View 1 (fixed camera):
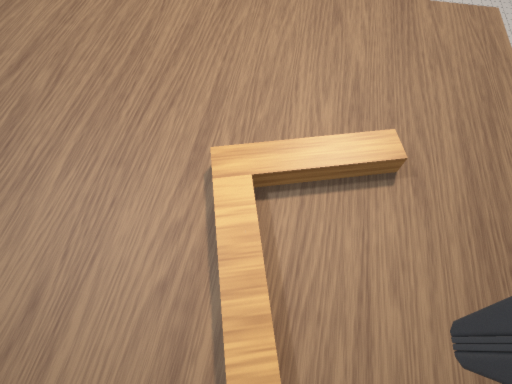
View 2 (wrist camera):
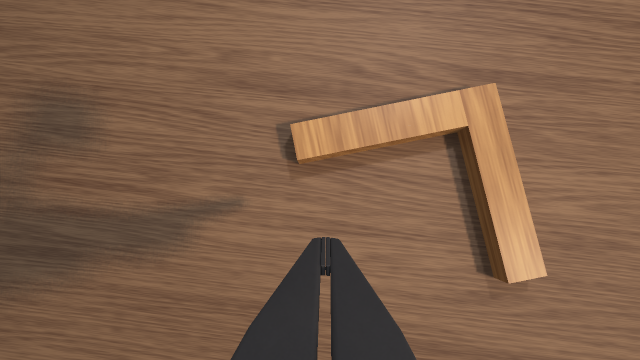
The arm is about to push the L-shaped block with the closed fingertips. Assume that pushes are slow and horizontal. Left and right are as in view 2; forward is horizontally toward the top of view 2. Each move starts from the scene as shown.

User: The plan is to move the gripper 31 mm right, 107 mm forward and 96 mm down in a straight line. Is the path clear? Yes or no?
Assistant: No

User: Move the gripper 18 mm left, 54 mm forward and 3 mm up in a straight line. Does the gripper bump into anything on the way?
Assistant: No.

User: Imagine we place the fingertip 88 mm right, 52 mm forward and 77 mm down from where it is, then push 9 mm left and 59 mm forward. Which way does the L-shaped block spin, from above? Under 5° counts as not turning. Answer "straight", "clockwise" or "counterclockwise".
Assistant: straight

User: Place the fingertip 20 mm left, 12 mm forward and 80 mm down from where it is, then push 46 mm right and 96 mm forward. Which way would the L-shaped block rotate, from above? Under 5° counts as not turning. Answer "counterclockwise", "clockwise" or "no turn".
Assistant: clockwise

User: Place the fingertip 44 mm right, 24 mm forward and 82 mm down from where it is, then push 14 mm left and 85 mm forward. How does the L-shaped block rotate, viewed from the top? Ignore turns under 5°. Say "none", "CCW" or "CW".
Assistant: CW

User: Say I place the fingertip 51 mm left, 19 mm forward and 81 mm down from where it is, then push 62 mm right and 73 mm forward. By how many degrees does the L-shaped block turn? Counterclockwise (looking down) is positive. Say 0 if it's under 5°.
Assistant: -17
